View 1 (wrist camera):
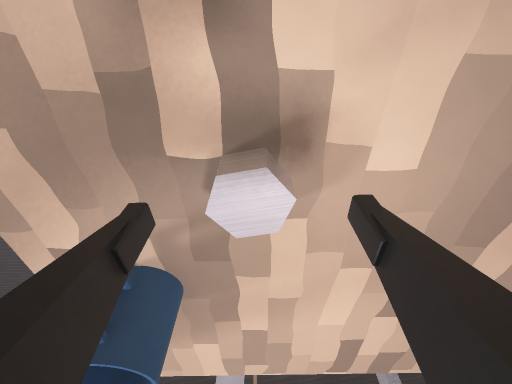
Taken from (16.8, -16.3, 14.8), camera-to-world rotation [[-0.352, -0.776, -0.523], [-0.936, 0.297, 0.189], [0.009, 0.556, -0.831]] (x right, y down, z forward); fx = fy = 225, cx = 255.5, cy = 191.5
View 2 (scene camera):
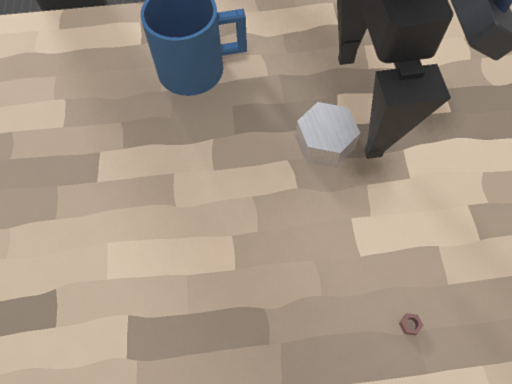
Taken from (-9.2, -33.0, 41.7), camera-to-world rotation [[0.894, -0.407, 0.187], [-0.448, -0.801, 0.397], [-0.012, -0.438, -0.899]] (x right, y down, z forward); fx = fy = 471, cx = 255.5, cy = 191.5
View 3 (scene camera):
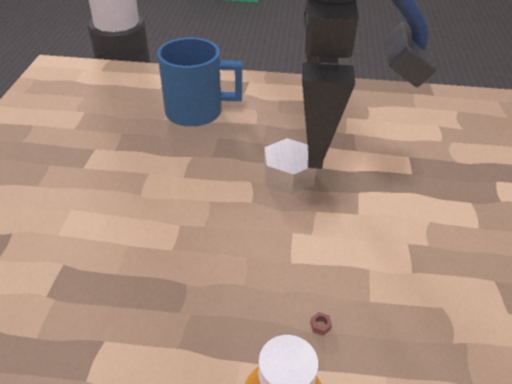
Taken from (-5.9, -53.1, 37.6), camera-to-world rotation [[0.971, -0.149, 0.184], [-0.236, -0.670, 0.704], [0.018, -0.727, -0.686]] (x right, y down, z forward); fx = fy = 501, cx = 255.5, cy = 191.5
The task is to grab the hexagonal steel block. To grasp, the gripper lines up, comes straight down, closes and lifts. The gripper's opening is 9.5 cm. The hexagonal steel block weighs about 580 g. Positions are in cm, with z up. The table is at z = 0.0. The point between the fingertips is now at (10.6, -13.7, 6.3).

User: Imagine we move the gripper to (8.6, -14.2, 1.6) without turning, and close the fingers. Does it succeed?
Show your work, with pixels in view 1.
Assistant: Open fingertips: (200, 188) and (336, 183)
Their height above the table: 1.6 cm
Way in: clear.
The fingers overlap it by 1.4 cm from their tips.
Width at the pads: 5.8 cm
Once gripped, the pads press on it about 10° from head-on.
Weight: about 580 g
Center of mass: (250, 194), 0.8 cm horizontally from the middle of where it's gripped
The pads can hold that.
Answer: Yes

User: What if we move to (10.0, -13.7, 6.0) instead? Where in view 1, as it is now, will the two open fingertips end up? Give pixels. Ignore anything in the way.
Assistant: (162, 217) and (348, 211)

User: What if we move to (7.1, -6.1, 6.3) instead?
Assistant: (82, 287) and (233, 282)

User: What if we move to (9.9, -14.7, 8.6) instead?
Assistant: (161, 255) and (396, 247)

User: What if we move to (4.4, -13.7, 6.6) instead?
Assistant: (210, 288) and (364, 283)

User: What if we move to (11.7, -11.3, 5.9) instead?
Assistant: (102, 204) and (294, 197)

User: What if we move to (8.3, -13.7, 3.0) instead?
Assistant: (192, 206) and (335, 201)
